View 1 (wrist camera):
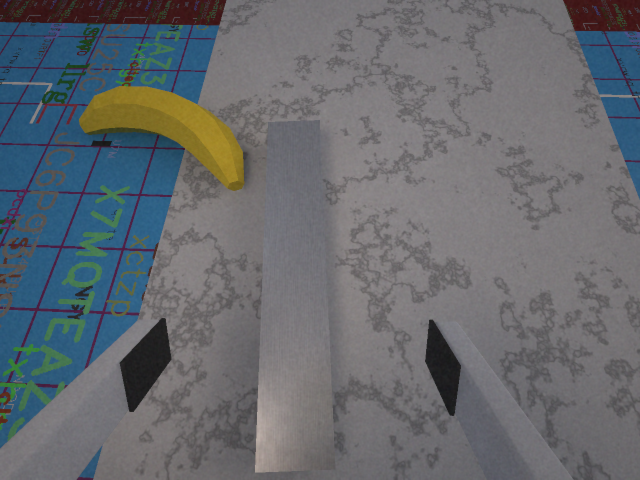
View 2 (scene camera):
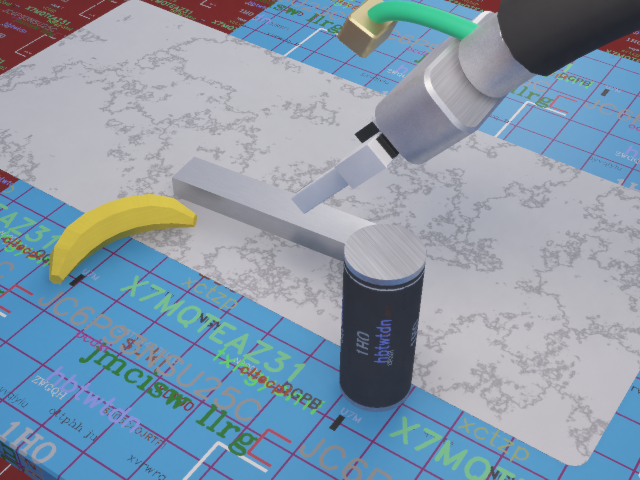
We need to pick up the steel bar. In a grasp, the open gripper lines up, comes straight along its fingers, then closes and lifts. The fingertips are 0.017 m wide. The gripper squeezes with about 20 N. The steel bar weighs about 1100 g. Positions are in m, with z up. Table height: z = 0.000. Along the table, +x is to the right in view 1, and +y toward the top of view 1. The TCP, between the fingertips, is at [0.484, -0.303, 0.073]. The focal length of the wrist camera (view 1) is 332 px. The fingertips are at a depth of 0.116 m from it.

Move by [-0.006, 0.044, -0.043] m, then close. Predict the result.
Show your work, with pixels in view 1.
Open fingertips: [209, 263] and [382, 264]
Their height above the table: 0.030 m
Way in: clear.
Between the pads: nothing. They close 0.004 m short of it.
Answer: The fingers miss it, and close on air.
